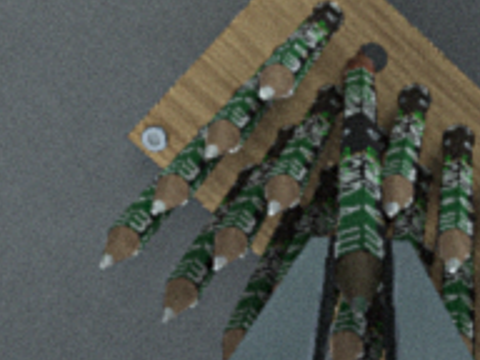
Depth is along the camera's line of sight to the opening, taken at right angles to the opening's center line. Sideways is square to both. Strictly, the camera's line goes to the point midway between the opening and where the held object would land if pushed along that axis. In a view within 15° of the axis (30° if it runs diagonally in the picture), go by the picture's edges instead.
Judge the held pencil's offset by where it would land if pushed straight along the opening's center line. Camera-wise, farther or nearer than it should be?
Farther

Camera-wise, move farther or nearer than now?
Nearer

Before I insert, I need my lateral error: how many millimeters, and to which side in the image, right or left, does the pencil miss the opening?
1.6 mm, left

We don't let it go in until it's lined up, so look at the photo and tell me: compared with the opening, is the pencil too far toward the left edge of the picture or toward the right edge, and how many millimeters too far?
Toward the left edge, 1.6 mm

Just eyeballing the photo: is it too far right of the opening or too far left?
It's too far left.

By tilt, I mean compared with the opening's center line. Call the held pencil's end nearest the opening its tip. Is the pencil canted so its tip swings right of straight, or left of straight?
Left

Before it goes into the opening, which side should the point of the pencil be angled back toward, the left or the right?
It should be angled back toward the right.

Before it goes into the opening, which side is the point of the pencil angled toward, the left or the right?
It's angled toward the left.
